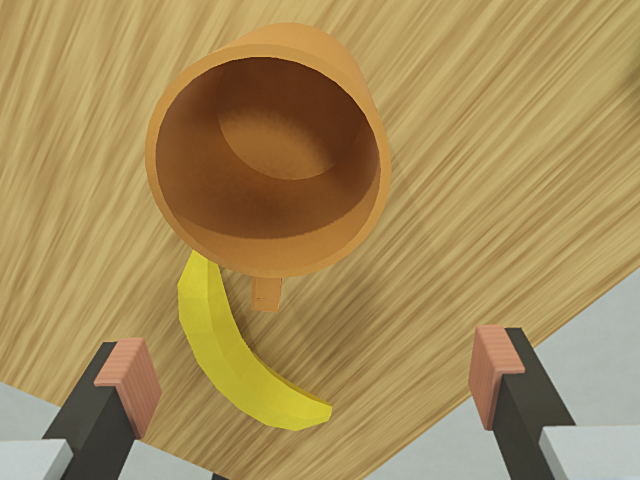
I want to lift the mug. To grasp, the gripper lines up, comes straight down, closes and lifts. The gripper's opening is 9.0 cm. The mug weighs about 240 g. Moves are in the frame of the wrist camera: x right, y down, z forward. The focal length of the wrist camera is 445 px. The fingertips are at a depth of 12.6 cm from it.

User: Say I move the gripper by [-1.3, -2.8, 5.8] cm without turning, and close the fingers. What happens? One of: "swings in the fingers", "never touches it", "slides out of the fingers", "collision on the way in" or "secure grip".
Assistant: secure grip

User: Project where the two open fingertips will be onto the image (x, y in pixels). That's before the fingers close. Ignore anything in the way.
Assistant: [174, 259] and [390, 250]

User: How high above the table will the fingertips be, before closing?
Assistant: 7.7 cm

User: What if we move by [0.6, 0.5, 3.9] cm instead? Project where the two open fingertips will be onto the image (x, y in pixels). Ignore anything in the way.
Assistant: [209, 349] and [451, 340]

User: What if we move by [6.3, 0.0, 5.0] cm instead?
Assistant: [358, 330] and [588, 322]

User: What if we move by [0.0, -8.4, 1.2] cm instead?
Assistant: [168, 88] and [457, 70]

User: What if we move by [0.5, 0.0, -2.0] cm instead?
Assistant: [146, 390] and [521, 378]
